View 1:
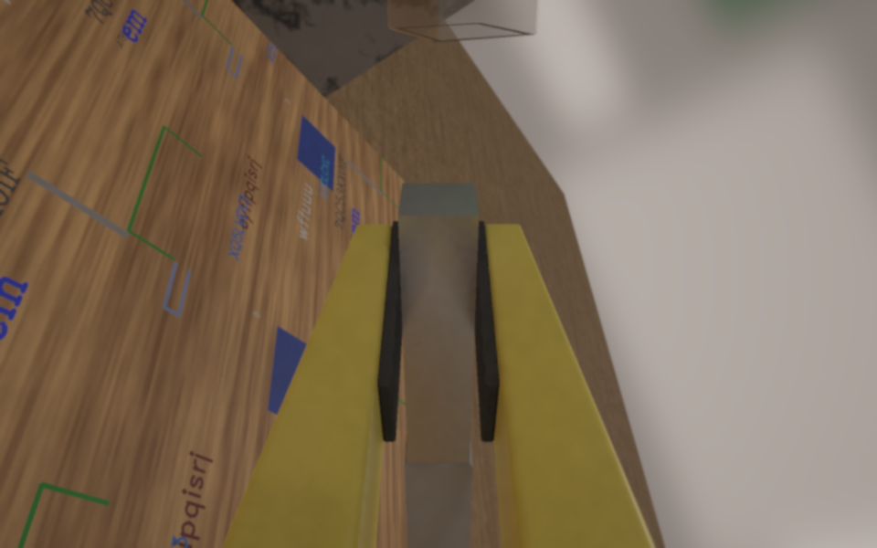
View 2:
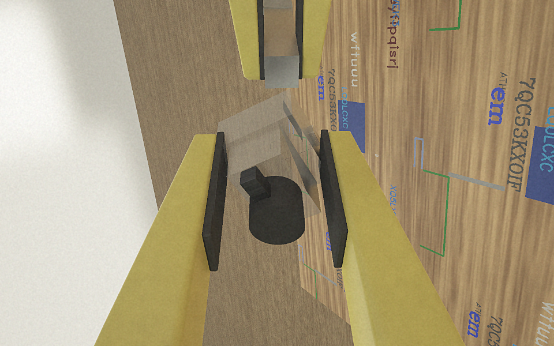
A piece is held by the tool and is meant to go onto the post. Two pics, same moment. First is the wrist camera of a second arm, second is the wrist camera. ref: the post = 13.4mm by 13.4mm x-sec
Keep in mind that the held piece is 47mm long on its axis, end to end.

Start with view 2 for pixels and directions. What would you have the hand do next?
Swing the piece's back end 3 degrees nearer to the camera, pivoting on its leading end. Roll it 27 degrees clockwise, as seen from its back end. Shift the piece 3.8 mm to the right and 6.7 mm nearer to the camera. Then guide it straight on.

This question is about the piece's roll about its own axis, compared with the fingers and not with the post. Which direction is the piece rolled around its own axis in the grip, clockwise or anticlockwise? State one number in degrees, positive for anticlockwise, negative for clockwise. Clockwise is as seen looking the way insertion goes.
27
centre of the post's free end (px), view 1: (438,198)
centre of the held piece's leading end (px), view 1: (460,31)
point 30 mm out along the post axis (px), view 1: (438,15)
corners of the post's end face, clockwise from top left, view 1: (402,183), (474,183), (478,215), (398,215)
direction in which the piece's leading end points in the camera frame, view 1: [0.00, 0.88, 0.48]
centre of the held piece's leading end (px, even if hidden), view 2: (274,123)
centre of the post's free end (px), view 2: (281,72)
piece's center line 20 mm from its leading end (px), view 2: (275,160)
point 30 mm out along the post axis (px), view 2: (284,111)
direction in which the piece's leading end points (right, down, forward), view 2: [-0.02, -0.67, 0.74]
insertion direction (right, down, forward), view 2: [-0.02, -0.63, 0.78]
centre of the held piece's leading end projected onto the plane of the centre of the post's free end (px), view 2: (272,88)
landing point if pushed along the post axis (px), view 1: (457,182)

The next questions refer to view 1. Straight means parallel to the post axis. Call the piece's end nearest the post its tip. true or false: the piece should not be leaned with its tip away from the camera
false
